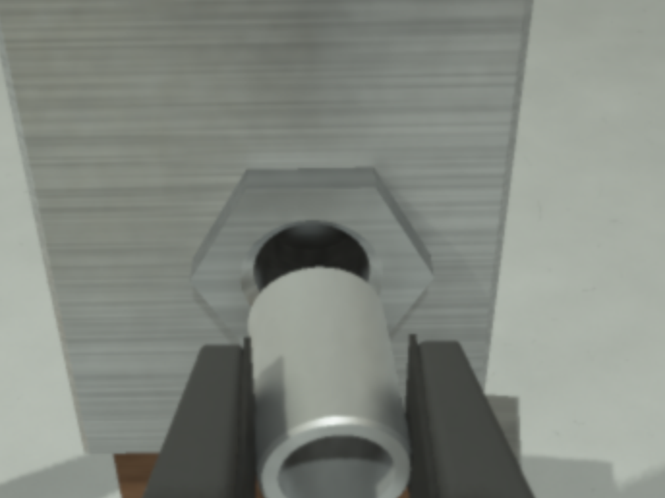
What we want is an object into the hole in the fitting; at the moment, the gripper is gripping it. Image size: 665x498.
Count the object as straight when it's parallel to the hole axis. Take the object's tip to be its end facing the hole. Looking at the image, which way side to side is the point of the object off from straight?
Left

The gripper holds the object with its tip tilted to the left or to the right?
The tip is tilted to the left.

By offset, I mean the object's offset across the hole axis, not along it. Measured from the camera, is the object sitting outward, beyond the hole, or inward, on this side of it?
Inward

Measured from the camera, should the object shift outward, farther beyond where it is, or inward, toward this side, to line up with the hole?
Outward

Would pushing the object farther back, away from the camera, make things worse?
No
